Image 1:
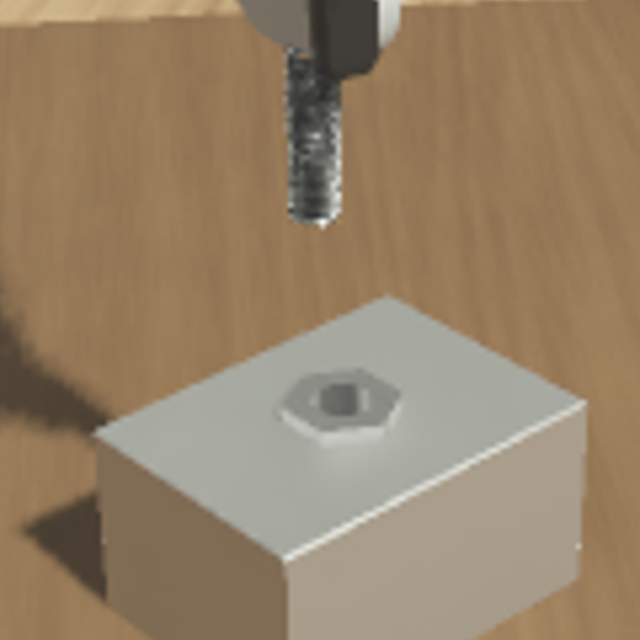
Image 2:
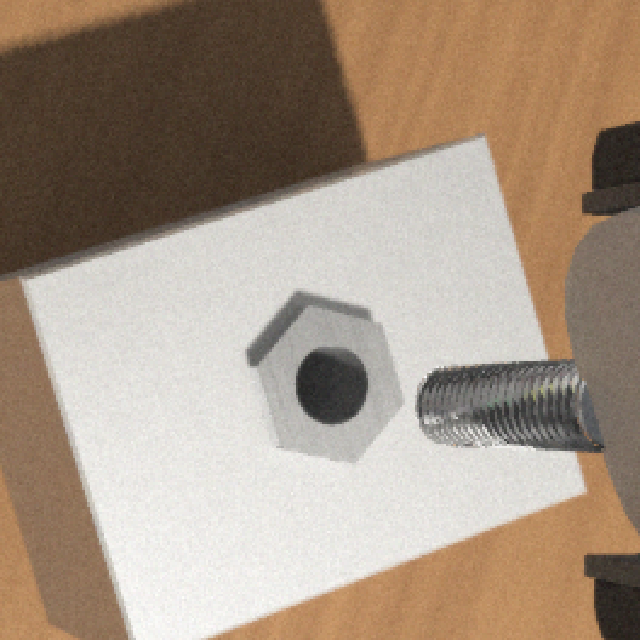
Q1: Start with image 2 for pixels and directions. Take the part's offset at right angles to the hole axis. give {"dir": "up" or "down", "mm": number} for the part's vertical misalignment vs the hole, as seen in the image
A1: {"dir": "down", "mm": 1.5}
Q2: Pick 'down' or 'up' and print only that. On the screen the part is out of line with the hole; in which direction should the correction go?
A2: up
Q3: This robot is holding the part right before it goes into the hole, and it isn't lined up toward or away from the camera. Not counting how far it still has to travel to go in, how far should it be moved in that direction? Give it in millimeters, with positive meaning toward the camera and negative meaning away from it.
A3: -3.5 mm
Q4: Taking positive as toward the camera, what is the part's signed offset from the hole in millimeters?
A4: +3.5 mm
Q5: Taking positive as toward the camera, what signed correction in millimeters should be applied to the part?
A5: -3.5 mm
